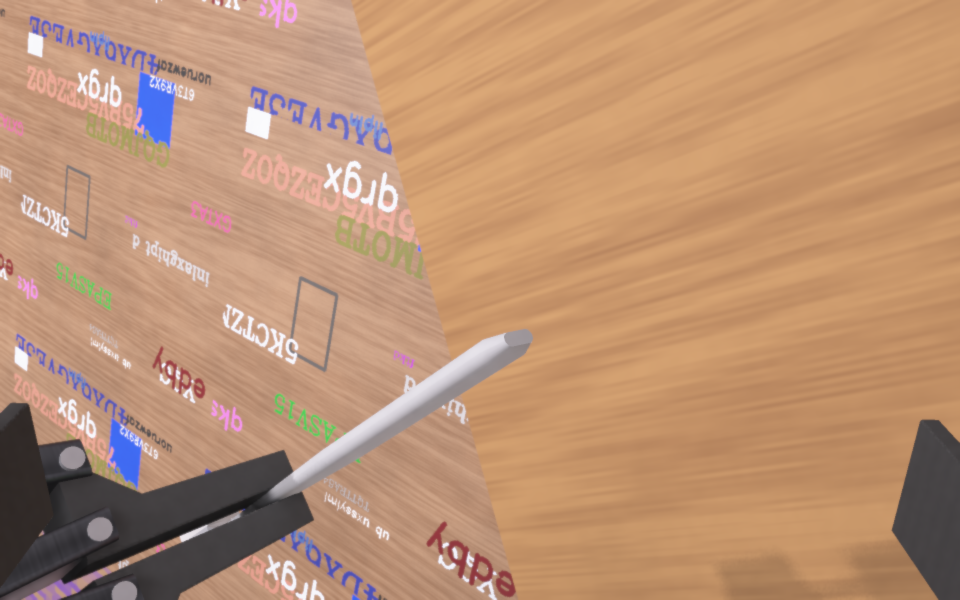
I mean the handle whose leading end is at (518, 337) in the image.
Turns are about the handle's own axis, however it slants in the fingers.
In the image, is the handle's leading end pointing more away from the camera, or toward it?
Toward
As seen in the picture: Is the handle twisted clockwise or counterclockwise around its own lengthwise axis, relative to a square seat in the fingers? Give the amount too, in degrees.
Clockwise, 5.7°
